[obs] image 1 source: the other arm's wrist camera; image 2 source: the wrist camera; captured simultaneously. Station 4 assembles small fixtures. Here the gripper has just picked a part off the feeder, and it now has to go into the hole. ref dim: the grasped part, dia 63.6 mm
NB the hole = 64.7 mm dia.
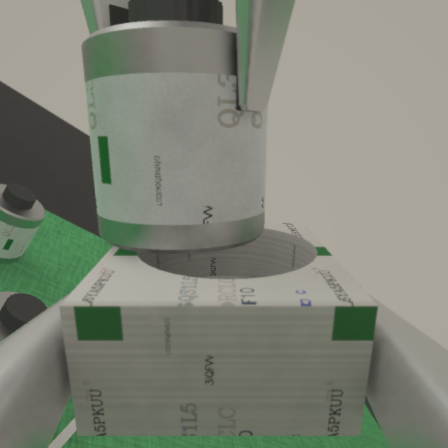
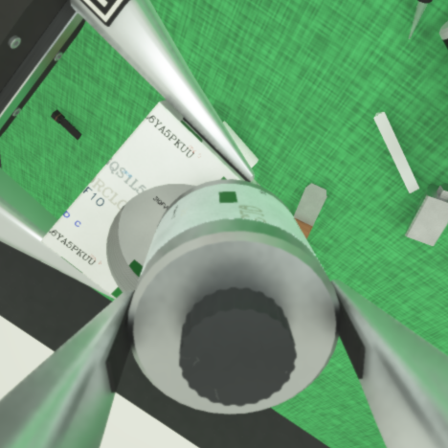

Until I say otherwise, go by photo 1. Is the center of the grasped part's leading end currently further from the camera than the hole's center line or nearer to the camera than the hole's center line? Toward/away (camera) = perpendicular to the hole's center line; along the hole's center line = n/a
Further
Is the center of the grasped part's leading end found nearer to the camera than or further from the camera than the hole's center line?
Further
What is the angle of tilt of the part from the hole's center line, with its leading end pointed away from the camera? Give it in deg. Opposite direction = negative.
-1
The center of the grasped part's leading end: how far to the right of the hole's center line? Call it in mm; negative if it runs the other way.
-16.4
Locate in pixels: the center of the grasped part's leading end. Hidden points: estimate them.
(183, 232)
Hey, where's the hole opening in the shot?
(226, 246)
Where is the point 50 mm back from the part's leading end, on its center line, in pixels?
(179, 96)
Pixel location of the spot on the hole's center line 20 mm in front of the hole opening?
(227, 191)
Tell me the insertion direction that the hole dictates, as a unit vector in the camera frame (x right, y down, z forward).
[0.00, 0.95, 0.31]
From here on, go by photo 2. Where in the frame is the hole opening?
(180, 255)
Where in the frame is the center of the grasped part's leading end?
(227, 250)
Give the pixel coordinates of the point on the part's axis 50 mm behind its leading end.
(233, 307)
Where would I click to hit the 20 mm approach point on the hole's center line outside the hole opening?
(175, 274)
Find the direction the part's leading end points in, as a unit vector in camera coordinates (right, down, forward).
[-0.05, -0.39, 0.92]
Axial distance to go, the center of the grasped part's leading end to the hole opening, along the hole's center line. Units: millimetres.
1.9 mm
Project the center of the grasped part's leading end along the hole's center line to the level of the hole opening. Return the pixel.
(227, 248)
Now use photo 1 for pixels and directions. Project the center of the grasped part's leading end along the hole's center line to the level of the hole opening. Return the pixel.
(183, 237)
